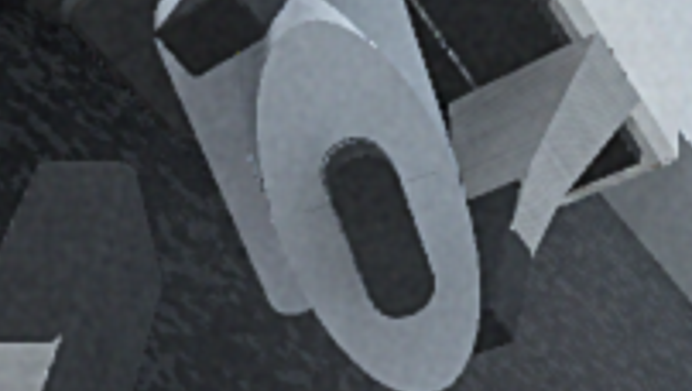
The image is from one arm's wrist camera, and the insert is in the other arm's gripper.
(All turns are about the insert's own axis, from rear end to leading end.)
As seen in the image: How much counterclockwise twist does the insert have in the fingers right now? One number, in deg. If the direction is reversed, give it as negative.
-18
